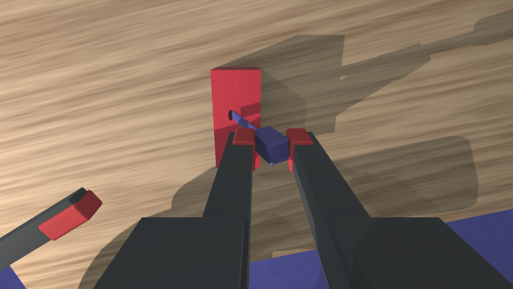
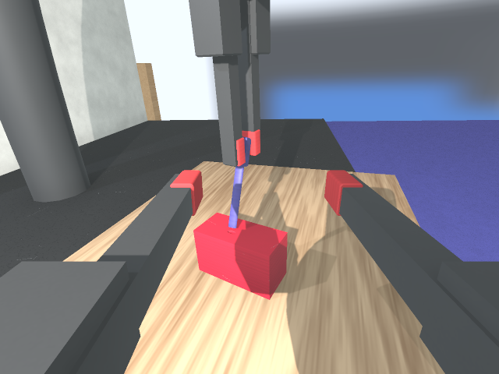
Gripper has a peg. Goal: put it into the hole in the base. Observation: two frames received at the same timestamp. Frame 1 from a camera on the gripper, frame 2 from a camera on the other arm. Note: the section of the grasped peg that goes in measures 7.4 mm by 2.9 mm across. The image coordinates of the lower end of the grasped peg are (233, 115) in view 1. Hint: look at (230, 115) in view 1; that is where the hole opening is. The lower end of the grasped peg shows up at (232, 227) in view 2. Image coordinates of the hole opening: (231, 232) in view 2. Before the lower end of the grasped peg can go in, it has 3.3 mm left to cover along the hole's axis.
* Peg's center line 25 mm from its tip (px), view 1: (244, 124)
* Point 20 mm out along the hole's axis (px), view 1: (229, 122)
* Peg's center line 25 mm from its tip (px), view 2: (235, 198)
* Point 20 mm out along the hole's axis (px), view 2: (230, 211)
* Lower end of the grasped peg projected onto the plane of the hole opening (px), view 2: (232, 230)
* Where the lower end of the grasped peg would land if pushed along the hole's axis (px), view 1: (234, 114)
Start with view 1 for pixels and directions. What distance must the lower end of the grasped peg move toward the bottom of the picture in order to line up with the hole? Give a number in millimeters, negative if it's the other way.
0.7
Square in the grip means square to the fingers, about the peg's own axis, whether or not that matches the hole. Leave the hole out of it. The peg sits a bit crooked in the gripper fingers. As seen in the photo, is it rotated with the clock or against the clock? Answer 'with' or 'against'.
against
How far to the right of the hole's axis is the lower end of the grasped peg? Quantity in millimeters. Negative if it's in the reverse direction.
2.4
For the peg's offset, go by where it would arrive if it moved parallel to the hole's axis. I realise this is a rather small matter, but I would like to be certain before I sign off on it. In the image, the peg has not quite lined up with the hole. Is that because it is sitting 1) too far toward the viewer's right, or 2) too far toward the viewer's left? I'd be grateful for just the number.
1
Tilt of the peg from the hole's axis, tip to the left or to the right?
Left
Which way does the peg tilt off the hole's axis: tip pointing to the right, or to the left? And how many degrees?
18° left
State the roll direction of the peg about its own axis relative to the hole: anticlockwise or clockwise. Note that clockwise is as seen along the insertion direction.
Anticlockwise
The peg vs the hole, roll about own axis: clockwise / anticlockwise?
Anticlockwise
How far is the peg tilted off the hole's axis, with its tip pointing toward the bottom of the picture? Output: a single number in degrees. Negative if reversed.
0
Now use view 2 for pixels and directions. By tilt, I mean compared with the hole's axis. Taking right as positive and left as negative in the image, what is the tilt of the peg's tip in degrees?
-11°
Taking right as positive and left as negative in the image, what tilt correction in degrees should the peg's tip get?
11°
